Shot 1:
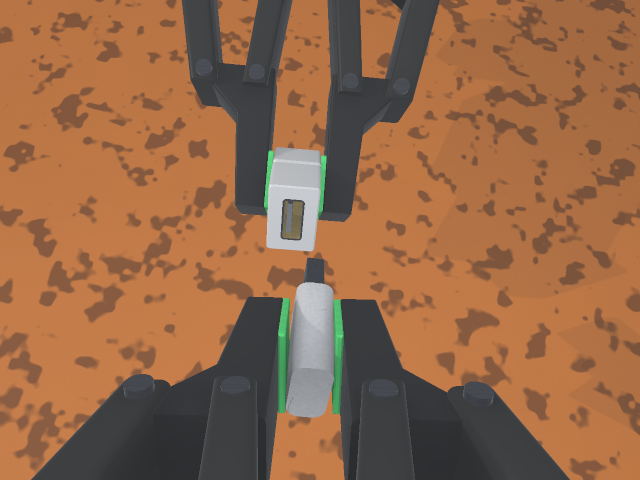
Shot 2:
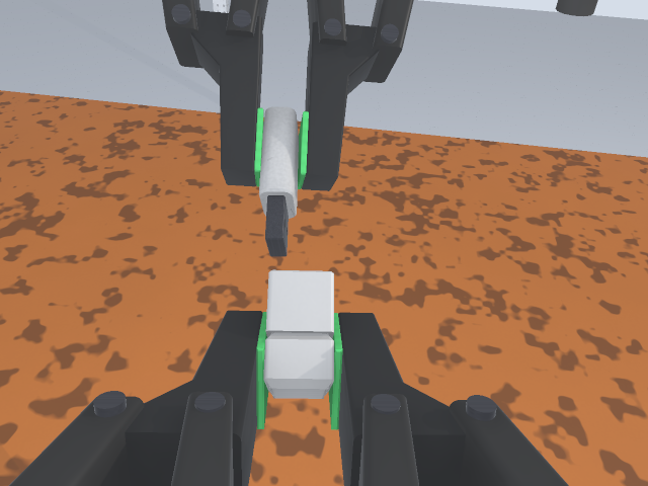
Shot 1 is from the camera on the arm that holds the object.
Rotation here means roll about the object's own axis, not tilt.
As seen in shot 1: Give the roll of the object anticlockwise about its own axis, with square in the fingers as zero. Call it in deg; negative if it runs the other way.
-7

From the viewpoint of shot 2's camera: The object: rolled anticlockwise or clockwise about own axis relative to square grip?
Anticlockwise
